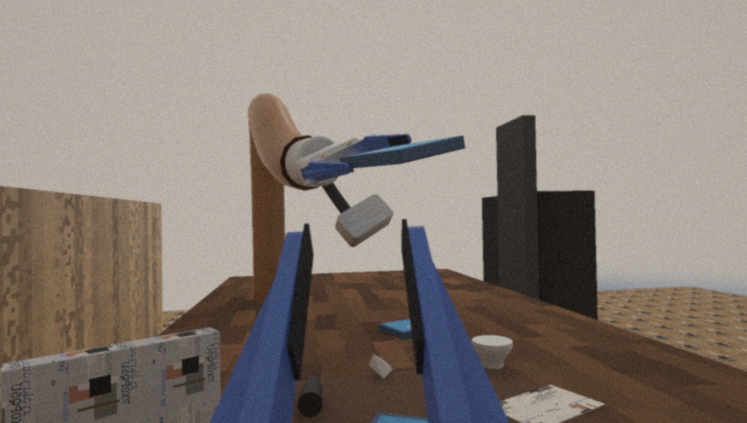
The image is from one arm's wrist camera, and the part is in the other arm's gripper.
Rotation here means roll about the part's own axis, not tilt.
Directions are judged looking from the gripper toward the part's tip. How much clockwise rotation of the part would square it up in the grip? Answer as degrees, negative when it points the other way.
11.8
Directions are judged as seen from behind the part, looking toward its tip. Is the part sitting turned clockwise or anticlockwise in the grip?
Anticlockwise
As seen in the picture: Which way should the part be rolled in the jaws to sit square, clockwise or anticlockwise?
Anticlockwise
